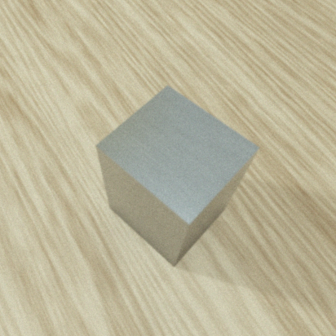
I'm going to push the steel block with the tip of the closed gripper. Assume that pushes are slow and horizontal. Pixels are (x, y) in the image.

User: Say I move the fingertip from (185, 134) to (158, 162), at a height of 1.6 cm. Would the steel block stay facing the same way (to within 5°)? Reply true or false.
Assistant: false
